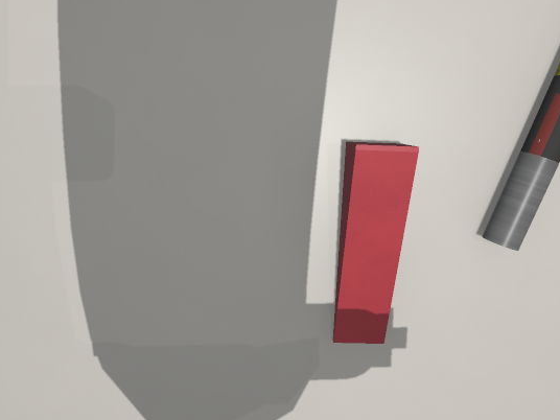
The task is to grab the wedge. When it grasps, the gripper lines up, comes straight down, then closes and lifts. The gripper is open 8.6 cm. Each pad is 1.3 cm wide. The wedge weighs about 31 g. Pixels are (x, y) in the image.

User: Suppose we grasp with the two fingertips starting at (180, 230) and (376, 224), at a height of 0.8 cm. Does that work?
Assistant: No
